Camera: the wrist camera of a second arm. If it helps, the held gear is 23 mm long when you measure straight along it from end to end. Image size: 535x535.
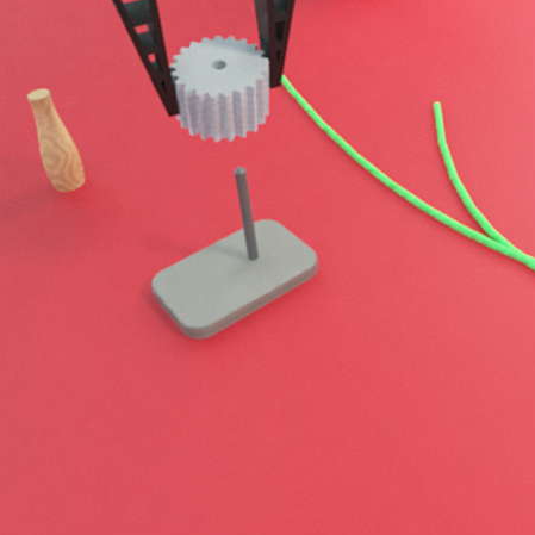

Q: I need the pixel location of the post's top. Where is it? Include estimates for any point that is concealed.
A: [239, 168]

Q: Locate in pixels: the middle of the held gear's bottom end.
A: [222, 109]

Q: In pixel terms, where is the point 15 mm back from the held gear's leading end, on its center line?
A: [220, 81]

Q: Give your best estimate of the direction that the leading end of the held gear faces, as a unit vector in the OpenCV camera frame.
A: [0.03, 0.64, 0.77]

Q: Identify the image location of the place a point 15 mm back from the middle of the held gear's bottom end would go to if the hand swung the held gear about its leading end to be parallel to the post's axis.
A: [217, 77]

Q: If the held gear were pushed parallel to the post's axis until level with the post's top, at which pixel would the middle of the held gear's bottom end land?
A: [234, 180]

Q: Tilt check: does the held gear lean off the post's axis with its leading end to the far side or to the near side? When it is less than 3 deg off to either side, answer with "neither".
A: Far side

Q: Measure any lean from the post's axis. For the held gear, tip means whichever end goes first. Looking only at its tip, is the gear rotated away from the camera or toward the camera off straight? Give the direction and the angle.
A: Away from the camera, 12°

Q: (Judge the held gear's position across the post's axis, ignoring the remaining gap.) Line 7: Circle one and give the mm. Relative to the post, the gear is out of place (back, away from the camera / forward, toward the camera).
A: Forward, toward the camera, 9.1 mm

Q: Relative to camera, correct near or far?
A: Far

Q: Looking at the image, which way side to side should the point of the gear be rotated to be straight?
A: Right

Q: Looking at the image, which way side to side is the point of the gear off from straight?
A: Left
